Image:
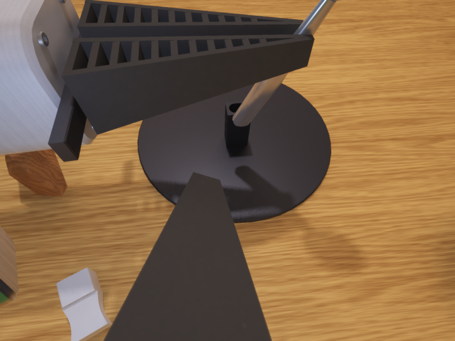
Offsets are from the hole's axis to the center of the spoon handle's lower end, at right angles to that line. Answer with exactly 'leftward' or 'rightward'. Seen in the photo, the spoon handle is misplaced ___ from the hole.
rightward

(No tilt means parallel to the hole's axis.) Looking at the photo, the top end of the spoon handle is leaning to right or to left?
right

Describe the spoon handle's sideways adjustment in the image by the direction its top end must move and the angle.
Left, 20°

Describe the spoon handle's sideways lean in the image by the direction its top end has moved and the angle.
Right, 20°

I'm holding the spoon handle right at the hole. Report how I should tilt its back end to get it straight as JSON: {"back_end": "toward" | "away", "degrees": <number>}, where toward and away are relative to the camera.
{"back_end": "away", "degrees": 7}

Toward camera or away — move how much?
18.1 mm away from the camera.
